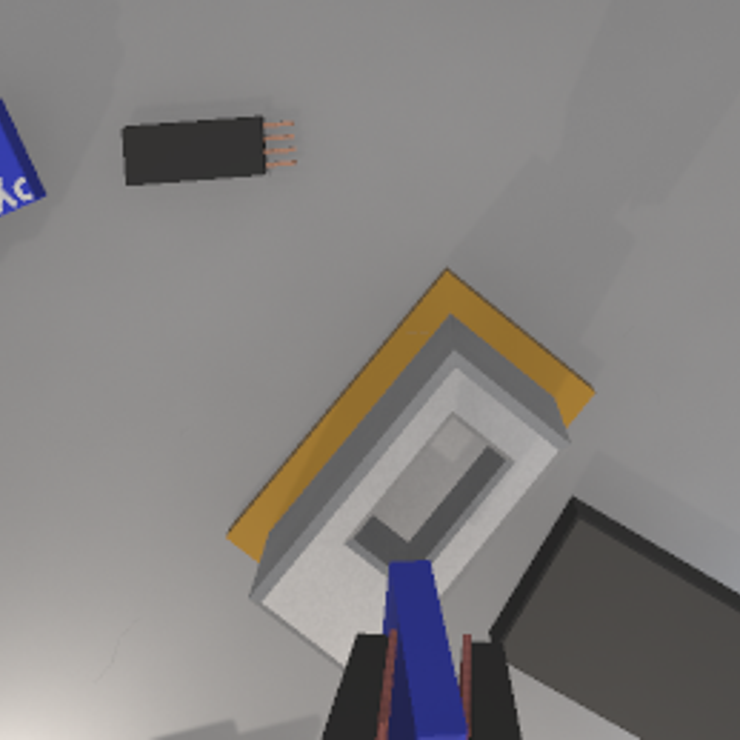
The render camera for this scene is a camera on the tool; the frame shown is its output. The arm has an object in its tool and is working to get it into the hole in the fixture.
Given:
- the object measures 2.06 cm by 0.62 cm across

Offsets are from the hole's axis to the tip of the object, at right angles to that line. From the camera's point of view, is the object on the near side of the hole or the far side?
The far side.
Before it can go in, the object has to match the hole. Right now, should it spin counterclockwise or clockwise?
clockwise
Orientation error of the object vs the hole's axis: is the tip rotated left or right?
Left
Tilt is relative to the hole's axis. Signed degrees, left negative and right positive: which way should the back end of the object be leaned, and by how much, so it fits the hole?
-7°
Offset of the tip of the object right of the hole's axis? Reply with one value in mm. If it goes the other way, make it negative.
-4.1
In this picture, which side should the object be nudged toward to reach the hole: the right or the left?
It should be nudged toward the right.
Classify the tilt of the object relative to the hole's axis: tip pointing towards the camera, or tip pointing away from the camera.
Towards
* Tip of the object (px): (403, 623)
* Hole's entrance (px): (430, 502)
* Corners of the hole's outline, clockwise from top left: (453, 419), (506, 462), (407, 584), (352, 542)
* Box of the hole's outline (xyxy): [352, 419, 506, 584]
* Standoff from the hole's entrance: 17.6 mm
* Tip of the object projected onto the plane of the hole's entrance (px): (405, 566)
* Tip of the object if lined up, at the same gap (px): (430, 552)
